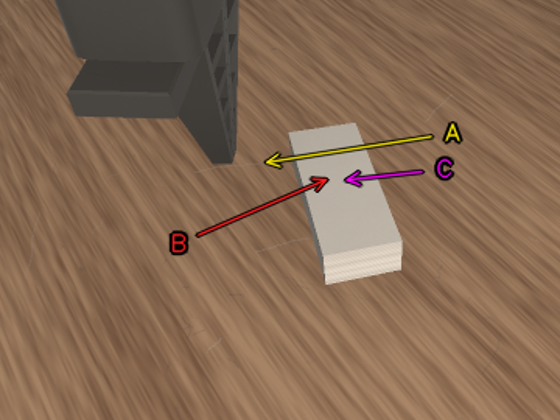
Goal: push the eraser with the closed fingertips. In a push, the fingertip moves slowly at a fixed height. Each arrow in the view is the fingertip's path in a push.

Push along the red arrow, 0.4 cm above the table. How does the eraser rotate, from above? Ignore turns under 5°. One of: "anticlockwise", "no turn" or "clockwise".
clockwise
